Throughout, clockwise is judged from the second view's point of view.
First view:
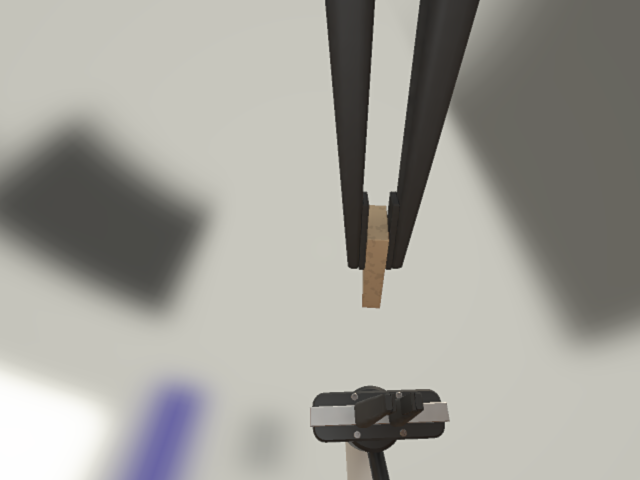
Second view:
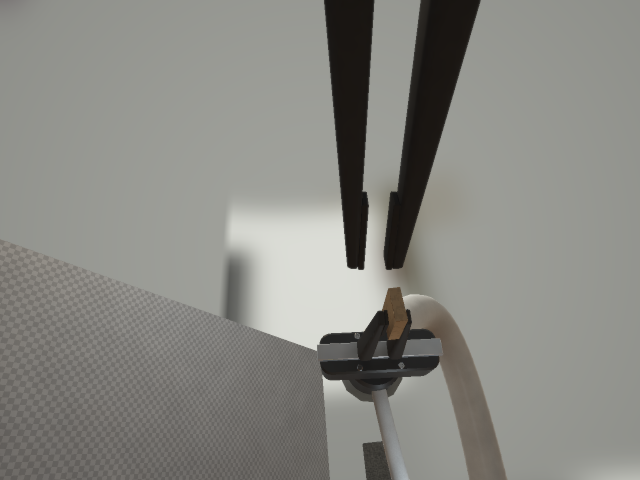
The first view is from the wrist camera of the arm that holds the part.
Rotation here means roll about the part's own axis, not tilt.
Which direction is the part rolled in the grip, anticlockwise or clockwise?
anticlockwise
